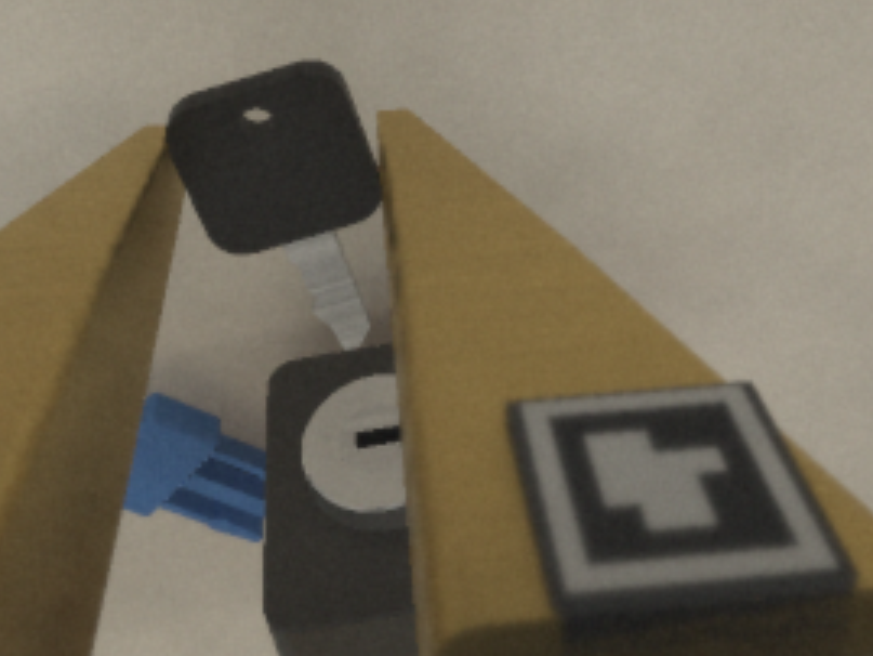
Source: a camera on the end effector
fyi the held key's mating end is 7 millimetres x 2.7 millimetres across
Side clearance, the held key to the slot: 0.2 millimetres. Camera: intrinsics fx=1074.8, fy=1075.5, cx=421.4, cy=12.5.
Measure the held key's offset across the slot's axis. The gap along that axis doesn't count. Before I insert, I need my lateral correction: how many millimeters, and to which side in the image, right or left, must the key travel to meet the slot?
0.8 mm, right
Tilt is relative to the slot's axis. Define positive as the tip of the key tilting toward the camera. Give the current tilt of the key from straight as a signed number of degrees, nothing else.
6
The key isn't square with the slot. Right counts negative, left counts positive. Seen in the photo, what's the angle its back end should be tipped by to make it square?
-8°
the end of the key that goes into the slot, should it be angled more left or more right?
left
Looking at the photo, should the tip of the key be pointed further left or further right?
It should be pointed further left.
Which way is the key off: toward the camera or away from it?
Toward the camera, 3.7 mm.
